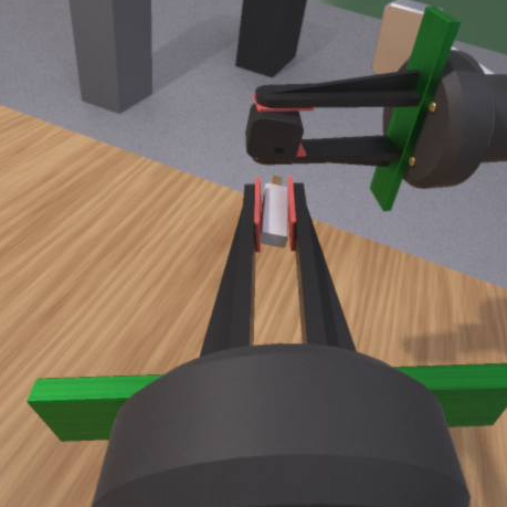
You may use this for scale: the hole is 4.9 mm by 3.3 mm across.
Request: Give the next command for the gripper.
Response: Swing the held component's rear end 6.1° to the right and 3.5° away from the viewer, pivoting on its tip. Shift the held component 3.0 mm to the right and 1.7 mm away from the viewer. Then push it straight in.

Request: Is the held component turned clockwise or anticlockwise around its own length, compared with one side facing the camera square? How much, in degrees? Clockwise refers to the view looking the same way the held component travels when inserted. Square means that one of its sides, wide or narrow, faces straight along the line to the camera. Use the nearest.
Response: Unclear from this view: probably between 20.0° clockwise and 16.0° anticlockwise. A closer look or another angle would help.

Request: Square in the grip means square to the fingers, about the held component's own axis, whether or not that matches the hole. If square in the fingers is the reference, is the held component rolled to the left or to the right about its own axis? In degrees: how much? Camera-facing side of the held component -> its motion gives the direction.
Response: Can't tell exactly from this view: probably between 7.0° left and 29.0° right. A closer look or another angle would help.

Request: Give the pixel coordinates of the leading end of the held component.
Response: [276, 178]

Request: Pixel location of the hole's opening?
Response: [279, 150]

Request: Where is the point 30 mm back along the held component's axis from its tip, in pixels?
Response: [274, 222]

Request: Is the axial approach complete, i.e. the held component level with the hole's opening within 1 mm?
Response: no

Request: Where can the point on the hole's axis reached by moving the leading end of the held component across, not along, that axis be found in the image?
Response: [283, 180]

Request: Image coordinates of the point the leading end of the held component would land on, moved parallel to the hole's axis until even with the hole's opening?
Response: [272, 149]

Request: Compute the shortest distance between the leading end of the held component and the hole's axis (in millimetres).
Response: 3.5 mm
